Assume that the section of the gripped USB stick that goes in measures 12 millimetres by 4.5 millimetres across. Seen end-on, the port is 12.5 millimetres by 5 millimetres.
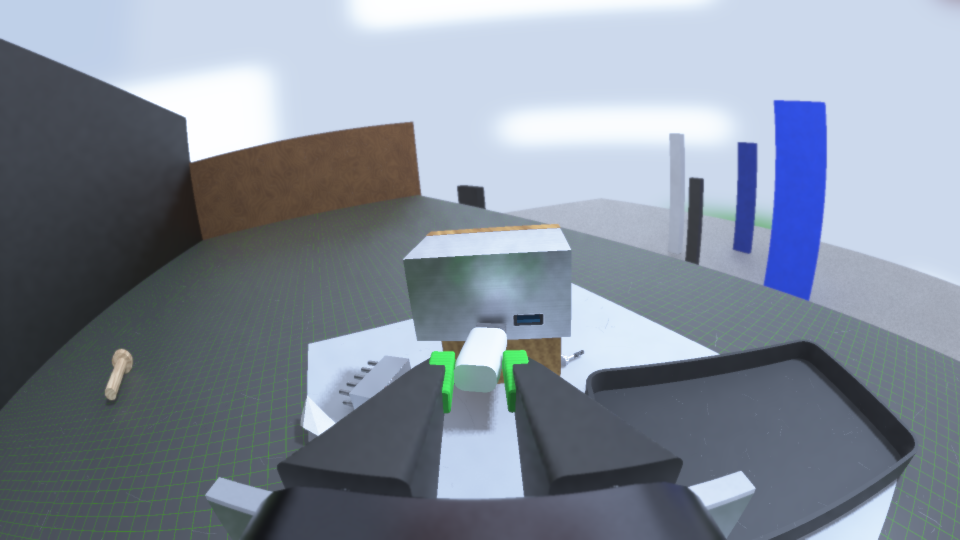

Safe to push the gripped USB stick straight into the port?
Not yet. Swing the gripped USB stick's rear end 3° right and 7° farther from the camera, pivoting on its tip. Twist it 4° counterclockwise, as seen from its rear end. Shift the gripped USB stick 14.8 mm right and 2.9 mm closer to the camera. Then guide it straight in.
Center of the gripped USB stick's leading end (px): (491, 328)
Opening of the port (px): (528, 319)
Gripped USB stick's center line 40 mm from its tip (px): (475, 375)
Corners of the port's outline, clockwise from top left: (512, 315), (543, 313), (543, 324), (513, 325)
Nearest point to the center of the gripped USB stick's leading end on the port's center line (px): (528, 323)
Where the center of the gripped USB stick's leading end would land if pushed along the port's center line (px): (492, 324)
